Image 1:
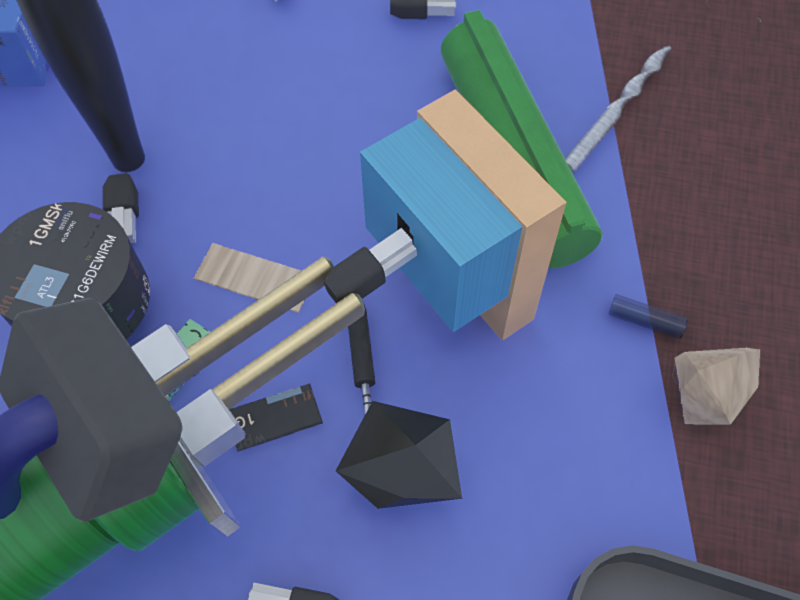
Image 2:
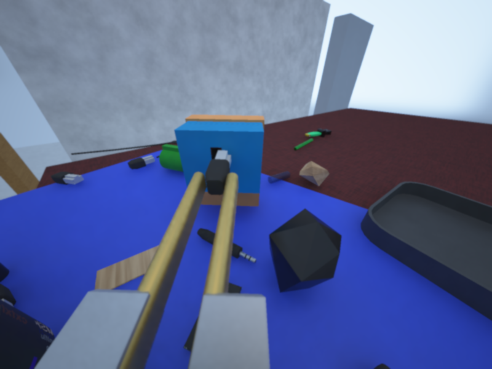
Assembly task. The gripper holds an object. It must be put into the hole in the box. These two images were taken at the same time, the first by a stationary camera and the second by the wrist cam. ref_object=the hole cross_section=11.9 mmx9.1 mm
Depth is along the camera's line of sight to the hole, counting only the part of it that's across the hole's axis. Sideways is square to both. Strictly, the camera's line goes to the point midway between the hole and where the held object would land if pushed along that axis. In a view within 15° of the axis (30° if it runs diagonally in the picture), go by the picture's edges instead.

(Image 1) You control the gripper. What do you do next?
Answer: Tilt the object's back end 3 deg toward the top of the picture and 4 deg to the near side, pivoting on its tip. Move the object 4.8 mm toward the top of the picture and 2.0 mm to the far side. Then push it straight in.

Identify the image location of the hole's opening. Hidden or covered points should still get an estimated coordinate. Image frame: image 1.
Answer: (403, 229)

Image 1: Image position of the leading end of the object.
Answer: (408, 241)

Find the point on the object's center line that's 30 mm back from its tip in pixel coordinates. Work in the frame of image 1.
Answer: (342, 286)

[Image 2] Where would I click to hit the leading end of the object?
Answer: (223, 157)

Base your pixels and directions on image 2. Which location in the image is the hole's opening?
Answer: (216, 156)

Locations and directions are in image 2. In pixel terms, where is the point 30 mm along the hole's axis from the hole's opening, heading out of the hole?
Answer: (206, 176)

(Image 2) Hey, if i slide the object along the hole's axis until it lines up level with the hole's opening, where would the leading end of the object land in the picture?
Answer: (223, 156)

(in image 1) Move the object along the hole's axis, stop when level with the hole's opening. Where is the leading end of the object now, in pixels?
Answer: (411, 239)
